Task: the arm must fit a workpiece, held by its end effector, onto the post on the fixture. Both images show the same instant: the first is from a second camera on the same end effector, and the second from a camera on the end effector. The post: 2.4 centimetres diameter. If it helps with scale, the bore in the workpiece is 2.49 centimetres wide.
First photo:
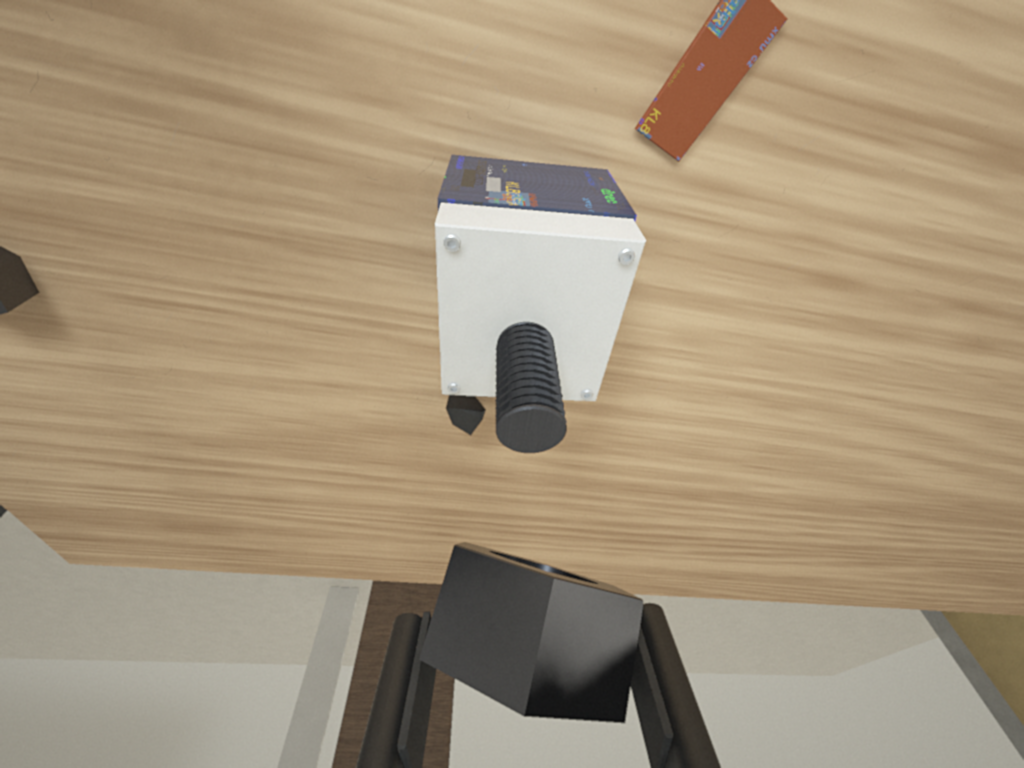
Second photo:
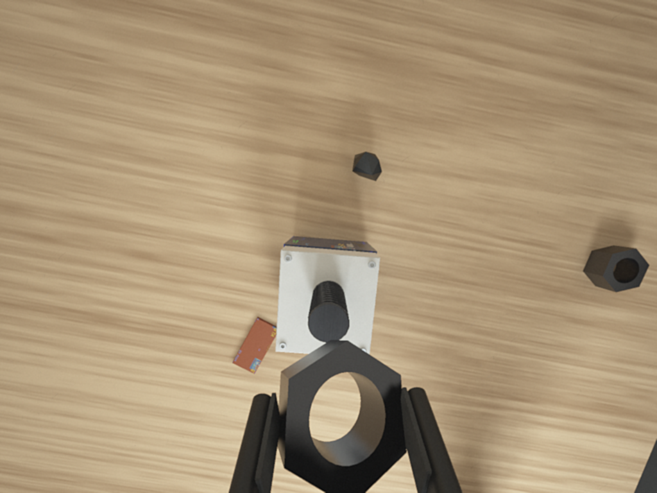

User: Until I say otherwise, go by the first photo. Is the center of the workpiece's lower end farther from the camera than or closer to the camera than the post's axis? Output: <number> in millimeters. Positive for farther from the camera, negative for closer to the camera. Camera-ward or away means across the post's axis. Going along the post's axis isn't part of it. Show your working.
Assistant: The first photo: leading end at (542, 566), post at (531, 432)
The second photo: leading end at (329, 402), post at (328, 323)
Let g be the gap along the axis, d the offset away from the first photo's camera, and s the offset to the right in the first photo
s ≈ 0.3 mm
In the first photo it looks 29.6 mm out along the axis: 0.76 g + 0.65 d = 29.6
In the second photo it looks 28.4 mm out along the axis: 0.42 g - 0.91 d + 0.08 s = 28.4
Solving: g = 47.0 mm, d = -9.5 mm
=> -9.5
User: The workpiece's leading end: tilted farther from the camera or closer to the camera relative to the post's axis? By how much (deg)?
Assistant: closer, 26 degrees
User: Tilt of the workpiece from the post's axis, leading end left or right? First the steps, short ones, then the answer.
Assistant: Leading end at (542, 566)
20 mm back along its center line: (518, 669)
If it were straight, that would be at (550, 674)
The difference has a component of 32.5 px left
At about 5.1 px/mm, that's 32.5 / 5.1 = 6.4 mm
Its rear end leans asin(6.4 / 20) = 19° that way, so its leading end points right
=> right
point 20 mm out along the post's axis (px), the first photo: (535, 486)
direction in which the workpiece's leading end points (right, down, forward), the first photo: [0.26, -0.90, 0.34]
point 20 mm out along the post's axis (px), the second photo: (328, 342)
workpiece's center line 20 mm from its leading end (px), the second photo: (348, 416)
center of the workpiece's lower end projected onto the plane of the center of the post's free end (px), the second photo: (329, 340)
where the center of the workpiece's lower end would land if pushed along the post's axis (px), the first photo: (530, 412)
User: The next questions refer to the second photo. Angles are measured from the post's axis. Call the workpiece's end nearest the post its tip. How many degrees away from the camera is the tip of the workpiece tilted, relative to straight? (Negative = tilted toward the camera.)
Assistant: 27°
